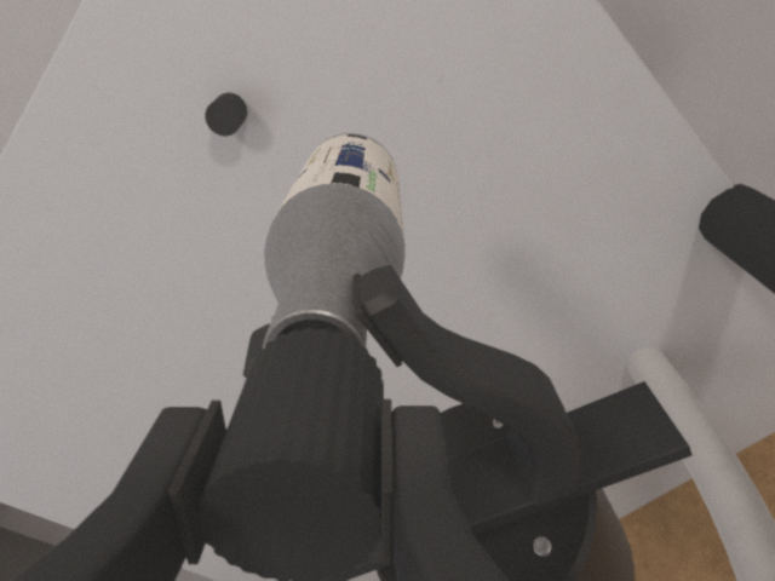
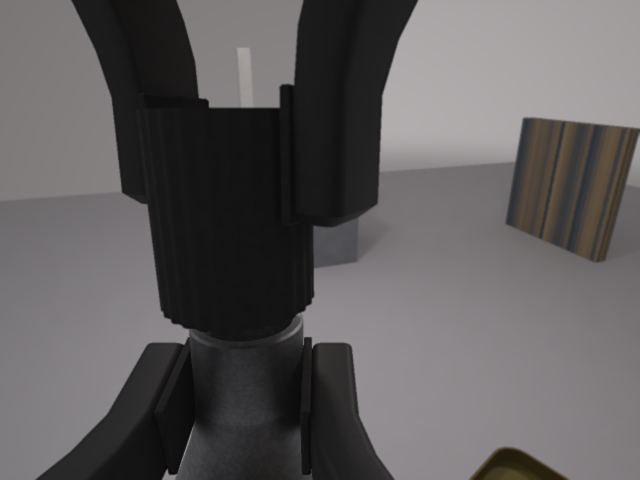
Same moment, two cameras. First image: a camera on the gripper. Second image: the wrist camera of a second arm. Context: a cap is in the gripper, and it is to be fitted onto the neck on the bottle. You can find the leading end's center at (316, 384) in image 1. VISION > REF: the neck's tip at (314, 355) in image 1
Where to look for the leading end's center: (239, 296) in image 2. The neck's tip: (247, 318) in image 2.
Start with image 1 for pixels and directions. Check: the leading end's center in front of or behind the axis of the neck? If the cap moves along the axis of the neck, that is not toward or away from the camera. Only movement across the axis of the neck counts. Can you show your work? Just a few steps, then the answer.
Image 1: leading end at (316, 384), neck at (314, 355)
Image 2: leading end at (239, 296), neck at (247, 318)
Let g be the gap along the axis, d the offset away from image 1's camera, and s the offset to the right in image 1
s ≈ 1.6 mm
In image 1 it looks 5.4 mm out along the axis: 0.58 g + 0.81 d - 0.01 s = 5.4
In image 2 it looks 3.9 mm out along the axis: 0.9 g - 0.26 d - 0.35 s = 3.9
Solving: g = 5.7 mm, d = 2.6 mm
So: Behind
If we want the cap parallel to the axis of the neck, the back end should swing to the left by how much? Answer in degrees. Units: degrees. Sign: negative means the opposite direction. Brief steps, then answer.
Leading end at (316, 384)
30 mm back along its center line: (292, 519)
If it were straight, that would be at (291, 516)
The difference has a component of 1.0 px to the right
At about 7.07 px/mm, that's 1.0 / 7.07 = 0.1 mm
Its back end leans asin(0.1 / 30) = 0° that way
So: 0
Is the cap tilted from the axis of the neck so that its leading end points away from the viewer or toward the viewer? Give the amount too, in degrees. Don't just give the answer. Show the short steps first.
Leading end at (316, 384)
30 mm back along its center line: (292, 519)
If it were straight, that would be at (291, 516)
The difference has a component of 2.5 px away from the viewer
At about 4.76 px/mm, that's 2.5 / 4.76 = 0.5 mm
Its back end leans asin(0.5 / 30) = 1° that way, so its leading end points toward the viewer
So: 1° toward
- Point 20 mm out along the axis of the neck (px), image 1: (299, 424)
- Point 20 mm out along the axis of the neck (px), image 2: (241, 212)
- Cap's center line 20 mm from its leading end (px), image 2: (232, 182)
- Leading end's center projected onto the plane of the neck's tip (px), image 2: (241, 325)
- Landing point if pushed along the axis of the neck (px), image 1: (320, 366)
